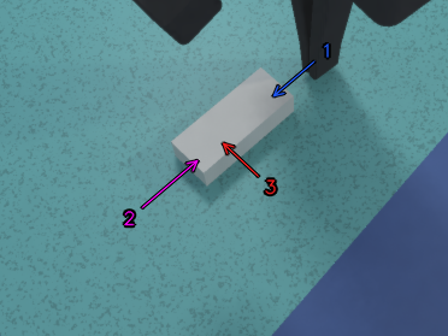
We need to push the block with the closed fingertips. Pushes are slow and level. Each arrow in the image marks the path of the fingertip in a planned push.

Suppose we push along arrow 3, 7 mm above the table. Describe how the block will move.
It slides, and turns clockwise by about 20° (seen from above).
